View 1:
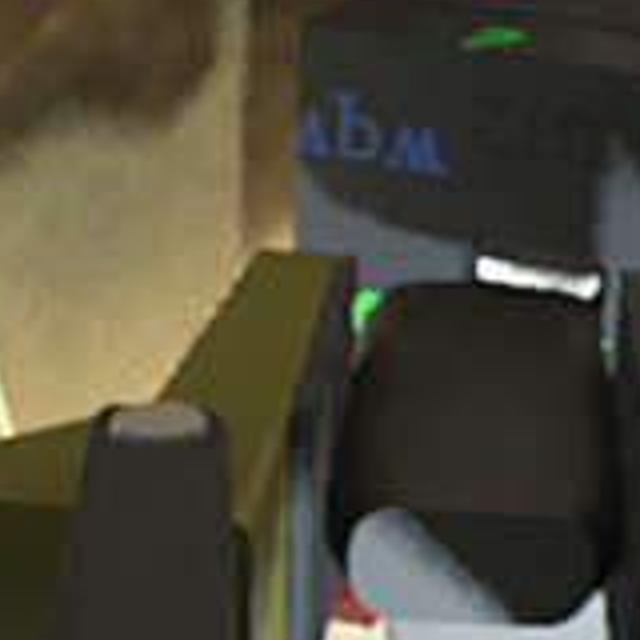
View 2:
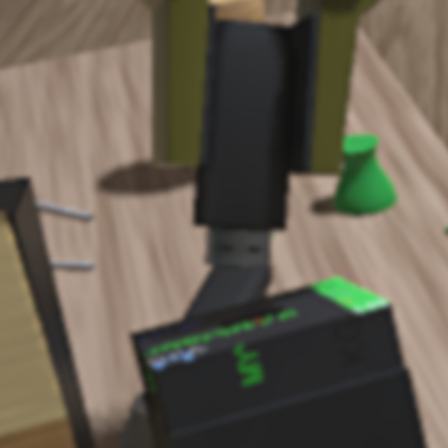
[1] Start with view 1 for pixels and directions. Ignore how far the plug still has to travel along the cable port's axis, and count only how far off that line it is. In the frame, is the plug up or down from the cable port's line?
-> It's up from the line in the frame.

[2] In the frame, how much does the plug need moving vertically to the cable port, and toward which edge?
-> 1 mm, toward the bottom edge

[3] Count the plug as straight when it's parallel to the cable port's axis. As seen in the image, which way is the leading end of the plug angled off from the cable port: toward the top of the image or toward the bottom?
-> bottom

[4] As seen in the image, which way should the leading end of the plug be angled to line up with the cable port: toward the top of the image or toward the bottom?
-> top

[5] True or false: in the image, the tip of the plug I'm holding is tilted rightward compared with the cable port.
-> False

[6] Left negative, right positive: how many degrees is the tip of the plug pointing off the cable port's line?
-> -18°

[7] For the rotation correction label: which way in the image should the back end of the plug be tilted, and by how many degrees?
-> Left, 18°
